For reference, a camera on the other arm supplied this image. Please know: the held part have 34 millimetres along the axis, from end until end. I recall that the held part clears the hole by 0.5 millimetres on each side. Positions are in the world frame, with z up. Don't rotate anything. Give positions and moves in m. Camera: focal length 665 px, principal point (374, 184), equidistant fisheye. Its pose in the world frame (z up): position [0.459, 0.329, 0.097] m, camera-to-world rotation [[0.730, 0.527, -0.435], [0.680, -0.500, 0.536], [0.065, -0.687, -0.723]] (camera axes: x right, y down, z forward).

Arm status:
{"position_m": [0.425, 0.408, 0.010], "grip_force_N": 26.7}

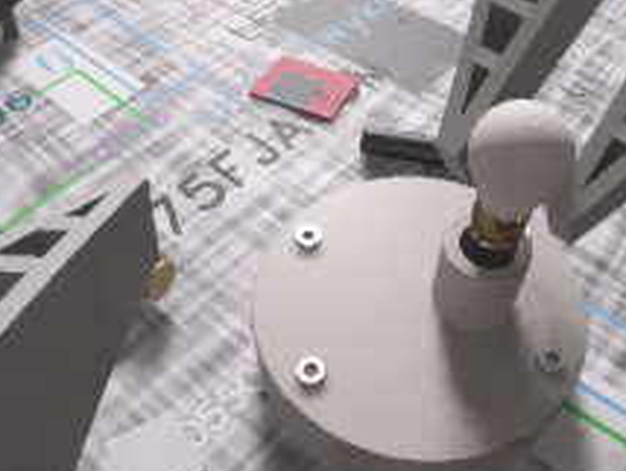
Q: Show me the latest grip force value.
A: 26.7 N
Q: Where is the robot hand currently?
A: [0.425, 0.408, 0.010]
